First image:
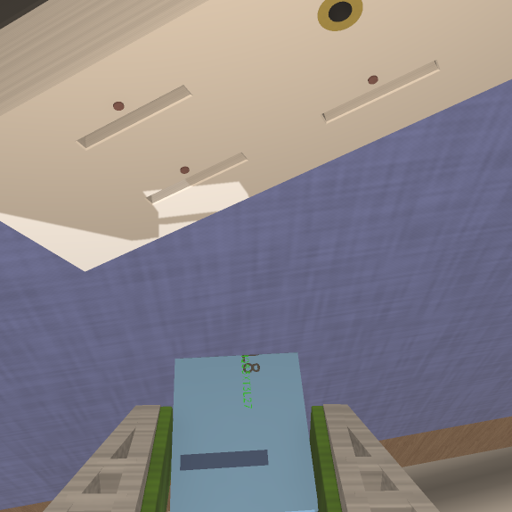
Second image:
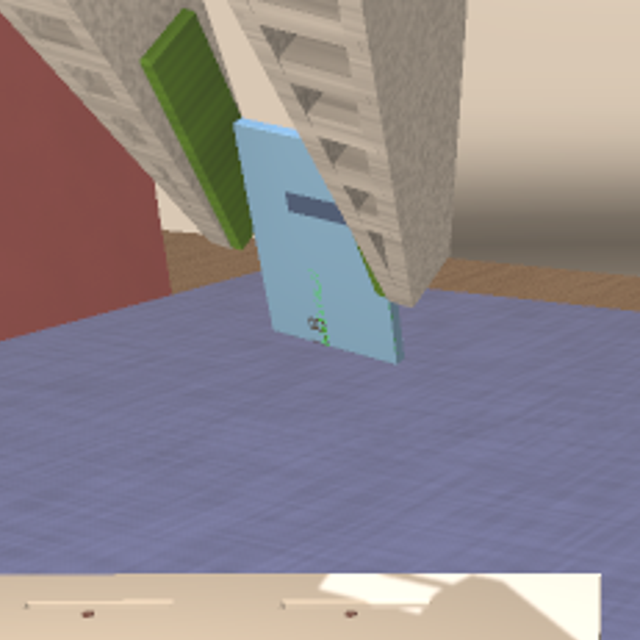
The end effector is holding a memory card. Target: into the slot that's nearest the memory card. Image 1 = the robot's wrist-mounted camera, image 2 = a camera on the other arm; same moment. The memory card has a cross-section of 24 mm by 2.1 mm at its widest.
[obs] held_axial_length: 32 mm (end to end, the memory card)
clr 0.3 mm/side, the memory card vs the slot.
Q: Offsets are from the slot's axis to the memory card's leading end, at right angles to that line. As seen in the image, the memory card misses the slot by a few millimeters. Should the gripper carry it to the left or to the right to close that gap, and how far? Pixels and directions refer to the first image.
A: To the left, 2.3 mm
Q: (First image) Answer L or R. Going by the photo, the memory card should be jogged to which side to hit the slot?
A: L
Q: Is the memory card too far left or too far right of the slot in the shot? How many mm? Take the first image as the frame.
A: Right, 2.3 mm
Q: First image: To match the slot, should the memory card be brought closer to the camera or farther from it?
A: Closer
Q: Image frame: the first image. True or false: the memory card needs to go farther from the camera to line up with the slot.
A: False
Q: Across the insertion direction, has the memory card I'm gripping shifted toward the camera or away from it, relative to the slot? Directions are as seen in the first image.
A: It has shifted away from the camera.
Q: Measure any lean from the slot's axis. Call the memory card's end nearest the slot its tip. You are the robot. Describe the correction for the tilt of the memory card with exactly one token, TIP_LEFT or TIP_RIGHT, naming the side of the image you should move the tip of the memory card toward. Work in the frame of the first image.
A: TIP_LEFT
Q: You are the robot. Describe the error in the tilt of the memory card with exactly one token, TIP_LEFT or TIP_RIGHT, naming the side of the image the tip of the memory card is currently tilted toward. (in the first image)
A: TIP_RIGHT
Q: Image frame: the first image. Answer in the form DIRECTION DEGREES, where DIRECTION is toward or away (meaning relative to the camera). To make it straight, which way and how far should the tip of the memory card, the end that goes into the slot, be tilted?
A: toward 14
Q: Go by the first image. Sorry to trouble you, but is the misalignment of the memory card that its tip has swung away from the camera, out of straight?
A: Yes
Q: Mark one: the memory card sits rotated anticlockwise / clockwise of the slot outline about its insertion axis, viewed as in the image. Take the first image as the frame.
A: clockwise
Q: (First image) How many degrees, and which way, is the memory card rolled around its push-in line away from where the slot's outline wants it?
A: 29° clockwise.
